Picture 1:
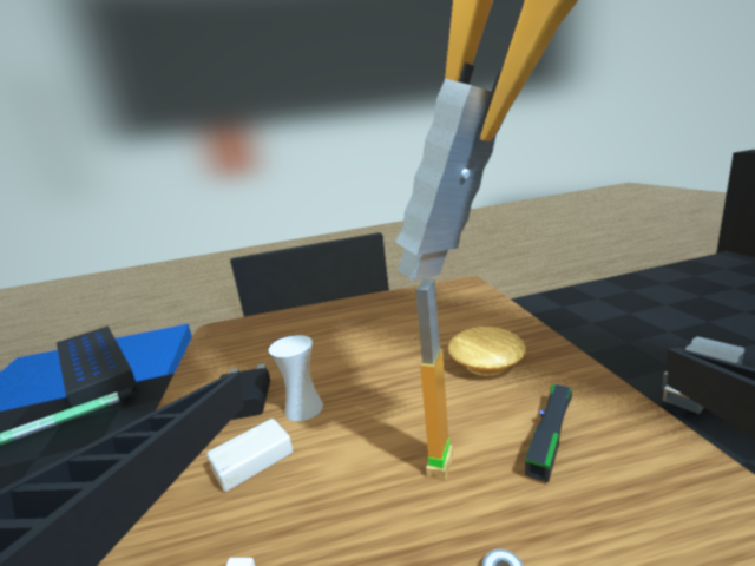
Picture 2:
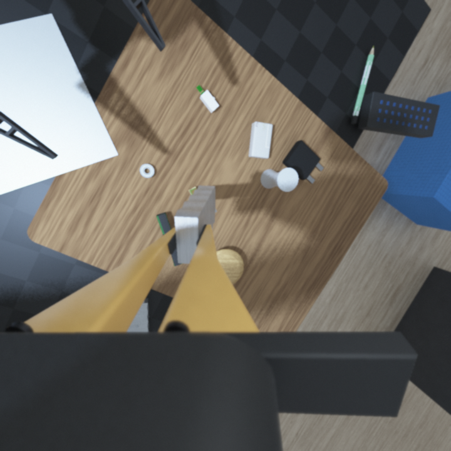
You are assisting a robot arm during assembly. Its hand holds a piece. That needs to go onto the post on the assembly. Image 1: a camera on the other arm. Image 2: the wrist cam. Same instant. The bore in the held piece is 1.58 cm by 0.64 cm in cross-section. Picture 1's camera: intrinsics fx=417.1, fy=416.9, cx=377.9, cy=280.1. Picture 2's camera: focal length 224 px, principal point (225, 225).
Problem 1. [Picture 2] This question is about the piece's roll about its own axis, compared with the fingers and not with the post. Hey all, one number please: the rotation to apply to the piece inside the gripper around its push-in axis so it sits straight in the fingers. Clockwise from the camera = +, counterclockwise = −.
-6.5°
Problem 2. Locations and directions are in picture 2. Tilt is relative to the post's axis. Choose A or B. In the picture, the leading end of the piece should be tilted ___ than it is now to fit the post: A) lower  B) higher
A
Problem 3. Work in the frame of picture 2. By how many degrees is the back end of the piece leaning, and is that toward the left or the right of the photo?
19.3°, toward the left.
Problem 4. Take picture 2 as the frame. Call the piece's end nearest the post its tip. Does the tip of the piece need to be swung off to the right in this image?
No.
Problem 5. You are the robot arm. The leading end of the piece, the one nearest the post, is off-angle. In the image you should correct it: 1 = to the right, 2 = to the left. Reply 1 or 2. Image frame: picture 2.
2
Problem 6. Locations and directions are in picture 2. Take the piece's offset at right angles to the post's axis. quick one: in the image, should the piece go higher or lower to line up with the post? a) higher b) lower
b
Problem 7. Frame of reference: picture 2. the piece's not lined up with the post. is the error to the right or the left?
to the left
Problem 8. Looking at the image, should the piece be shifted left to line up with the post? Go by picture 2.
No
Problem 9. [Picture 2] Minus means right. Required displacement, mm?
-2.5 mm
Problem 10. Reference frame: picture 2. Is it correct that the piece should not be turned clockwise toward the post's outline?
Yes
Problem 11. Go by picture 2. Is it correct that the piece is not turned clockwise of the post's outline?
No
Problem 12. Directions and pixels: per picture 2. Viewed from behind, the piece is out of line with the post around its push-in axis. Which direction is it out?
Clockwise
